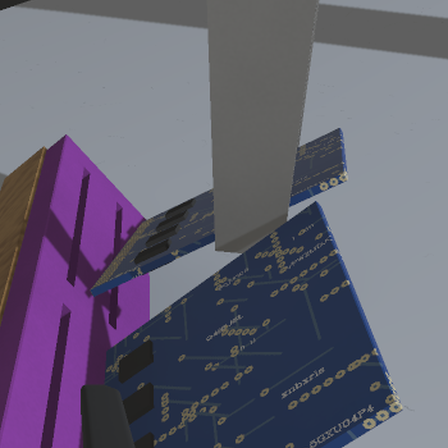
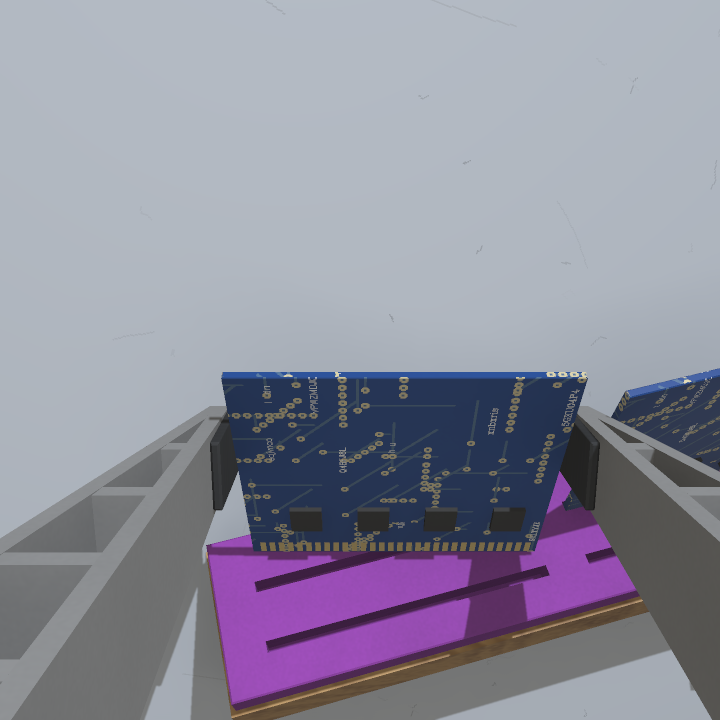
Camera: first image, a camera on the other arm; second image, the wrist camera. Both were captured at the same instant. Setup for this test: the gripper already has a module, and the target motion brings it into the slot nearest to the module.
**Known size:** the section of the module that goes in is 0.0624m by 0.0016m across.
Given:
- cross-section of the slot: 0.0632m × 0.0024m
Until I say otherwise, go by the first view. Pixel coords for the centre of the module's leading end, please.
x=120, y=255

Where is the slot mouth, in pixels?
x=116, y=258

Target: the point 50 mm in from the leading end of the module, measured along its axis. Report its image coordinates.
x=318, y=162

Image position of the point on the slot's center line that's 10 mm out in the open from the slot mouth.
x=148, y=233

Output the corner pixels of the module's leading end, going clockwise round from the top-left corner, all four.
x=141, y=223, x=144, y=228, x=94, y=295, x=90, y=289

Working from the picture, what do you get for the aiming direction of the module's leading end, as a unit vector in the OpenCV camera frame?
[-0.84, 0.44, 0.33]

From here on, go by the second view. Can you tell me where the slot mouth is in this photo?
x=394, y=550

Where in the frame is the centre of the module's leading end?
x=393, y=548

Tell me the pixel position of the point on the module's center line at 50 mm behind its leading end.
x=403, y=397

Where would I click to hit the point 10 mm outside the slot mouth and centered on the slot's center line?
x=395, y=534

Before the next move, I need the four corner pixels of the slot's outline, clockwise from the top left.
x=255, y=581, x=522, y=512, x=526, y=521, x=257, y=592

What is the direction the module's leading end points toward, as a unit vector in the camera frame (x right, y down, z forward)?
[0.00, 0.71, 0.71]

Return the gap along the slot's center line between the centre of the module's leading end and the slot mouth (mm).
1.3 mm

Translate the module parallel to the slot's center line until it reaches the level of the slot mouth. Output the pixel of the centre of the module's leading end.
x=393, y=550

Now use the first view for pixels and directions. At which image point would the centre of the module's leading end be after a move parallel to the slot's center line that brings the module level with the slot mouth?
x=116, y=258

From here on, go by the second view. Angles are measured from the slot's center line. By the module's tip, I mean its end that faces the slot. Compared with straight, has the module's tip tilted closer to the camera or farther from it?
Closer to the camera.

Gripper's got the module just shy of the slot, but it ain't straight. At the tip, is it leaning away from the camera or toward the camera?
Toward

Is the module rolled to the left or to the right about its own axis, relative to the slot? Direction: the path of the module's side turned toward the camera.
Left

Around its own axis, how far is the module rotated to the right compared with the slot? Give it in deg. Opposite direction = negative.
-15

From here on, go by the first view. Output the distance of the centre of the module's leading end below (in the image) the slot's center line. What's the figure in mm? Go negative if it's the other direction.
0.0
